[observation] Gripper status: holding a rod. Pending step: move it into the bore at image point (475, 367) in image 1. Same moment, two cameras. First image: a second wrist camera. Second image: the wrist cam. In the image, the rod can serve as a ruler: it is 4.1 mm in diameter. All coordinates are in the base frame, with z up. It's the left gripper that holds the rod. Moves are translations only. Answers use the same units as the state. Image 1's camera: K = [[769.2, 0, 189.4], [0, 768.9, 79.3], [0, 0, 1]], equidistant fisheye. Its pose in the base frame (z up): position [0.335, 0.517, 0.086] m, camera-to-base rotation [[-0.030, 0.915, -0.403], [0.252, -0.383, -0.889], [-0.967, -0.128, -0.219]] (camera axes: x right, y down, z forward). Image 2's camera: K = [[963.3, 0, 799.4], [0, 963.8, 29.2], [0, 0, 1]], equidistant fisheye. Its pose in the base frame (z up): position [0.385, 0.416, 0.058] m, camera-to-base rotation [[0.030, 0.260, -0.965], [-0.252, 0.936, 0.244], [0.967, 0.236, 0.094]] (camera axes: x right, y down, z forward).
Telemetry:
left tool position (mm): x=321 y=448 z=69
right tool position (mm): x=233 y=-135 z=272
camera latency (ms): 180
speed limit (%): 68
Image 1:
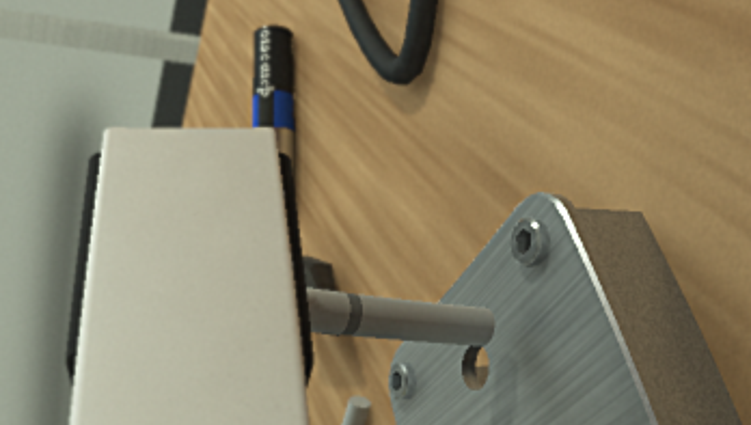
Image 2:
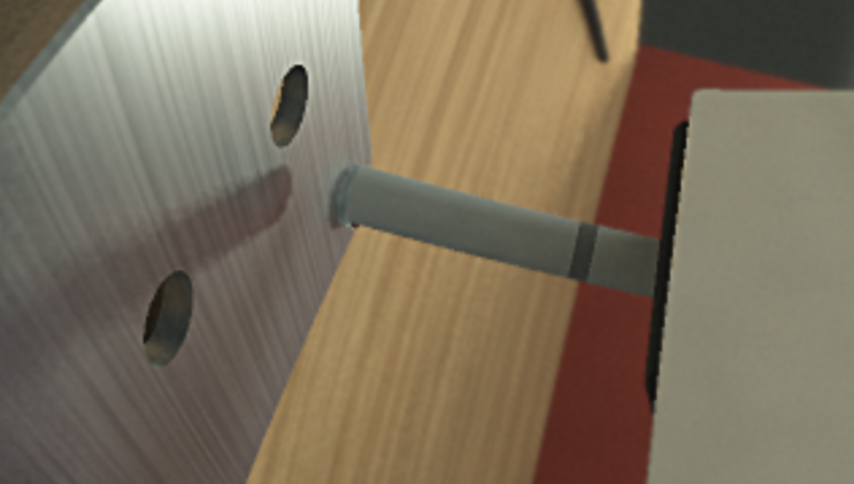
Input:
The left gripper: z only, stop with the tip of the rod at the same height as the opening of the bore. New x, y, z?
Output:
x=321 y=448 z=65
